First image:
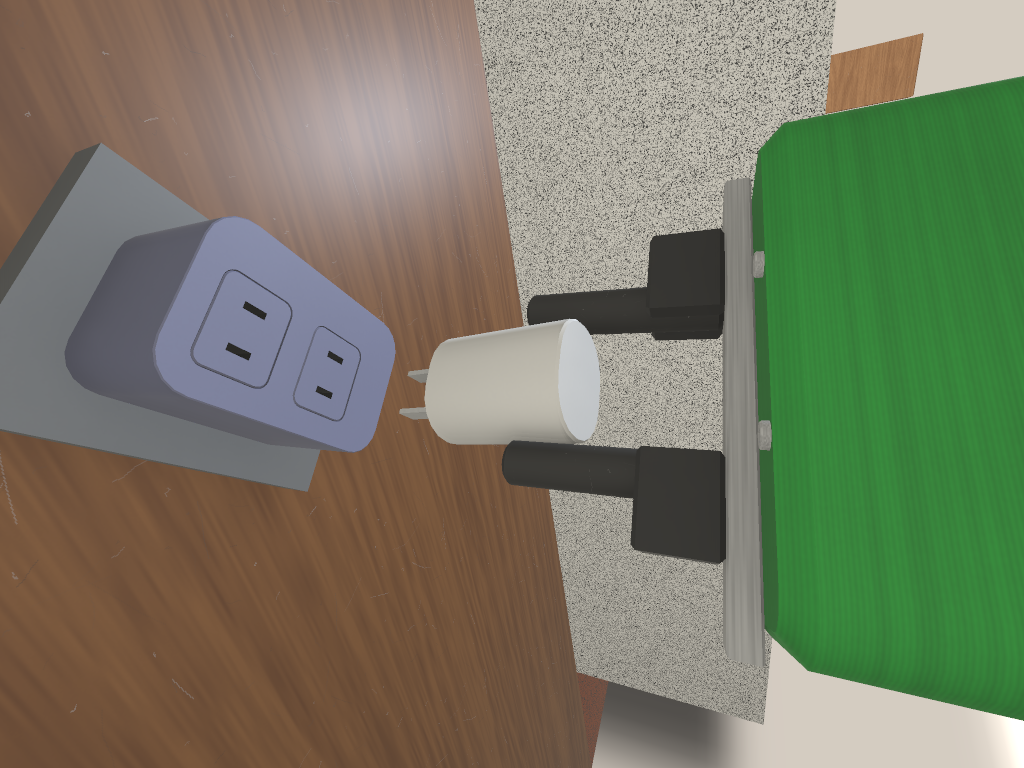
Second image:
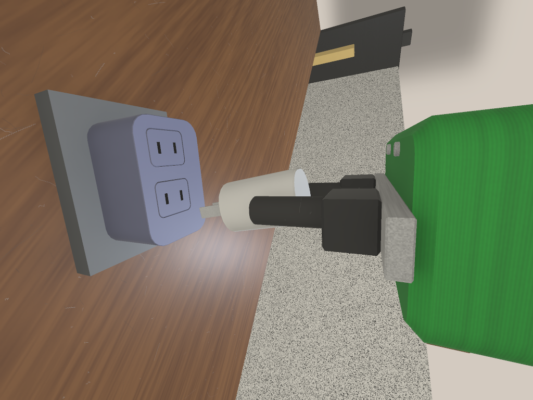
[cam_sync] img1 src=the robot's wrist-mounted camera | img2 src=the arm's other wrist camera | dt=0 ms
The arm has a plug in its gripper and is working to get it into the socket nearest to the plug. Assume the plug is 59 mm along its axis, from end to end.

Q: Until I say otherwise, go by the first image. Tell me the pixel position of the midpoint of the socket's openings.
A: [330, 374]

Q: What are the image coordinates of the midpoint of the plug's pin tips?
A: [409, 395]

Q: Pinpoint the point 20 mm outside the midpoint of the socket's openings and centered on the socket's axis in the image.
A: [376, 375]

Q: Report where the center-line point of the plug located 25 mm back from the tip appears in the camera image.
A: [472, 390]

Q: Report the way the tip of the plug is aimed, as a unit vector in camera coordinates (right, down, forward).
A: [-0.85, 0.08, 0.52]

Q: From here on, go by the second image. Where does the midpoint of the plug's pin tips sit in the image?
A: [207, 210]

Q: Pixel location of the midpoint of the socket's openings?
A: [174, 196]

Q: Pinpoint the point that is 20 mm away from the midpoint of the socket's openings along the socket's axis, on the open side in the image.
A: [198, 197]

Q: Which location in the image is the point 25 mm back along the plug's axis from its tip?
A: [243, 204]

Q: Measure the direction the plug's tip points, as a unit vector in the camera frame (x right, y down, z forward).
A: [-0.91, 0.15, 0.39]

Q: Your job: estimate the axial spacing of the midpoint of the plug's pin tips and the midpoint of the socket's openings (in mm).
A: 29

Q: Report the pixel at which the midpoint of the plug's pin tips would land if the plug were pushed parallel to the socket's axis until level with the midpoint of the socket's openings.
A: [171, 209]

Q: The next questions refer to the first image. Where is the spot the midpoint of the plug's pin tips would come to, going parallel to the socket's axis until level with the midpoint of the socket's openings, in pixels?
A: [341, 393]

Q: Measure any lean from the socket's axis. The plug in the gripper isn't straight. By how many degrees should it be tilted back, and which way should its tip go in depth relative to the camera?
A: 8°, tip toward the camera

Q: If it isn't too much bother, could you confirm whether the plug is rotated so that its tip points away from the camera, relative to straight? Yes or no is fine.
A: Yes

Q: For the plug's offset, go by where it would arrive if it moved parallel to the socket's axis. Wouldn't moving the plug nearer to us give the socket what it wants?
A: Yes

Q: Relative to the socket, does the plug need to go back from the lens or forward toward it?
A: Forward toward the lens, 5 mm.

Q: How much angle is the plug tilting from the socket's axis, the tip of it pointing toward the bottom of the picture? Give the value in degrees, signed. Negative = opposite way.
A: 5

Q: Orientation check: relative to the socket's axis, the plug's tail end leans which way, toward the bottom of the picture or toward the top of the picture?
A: Up
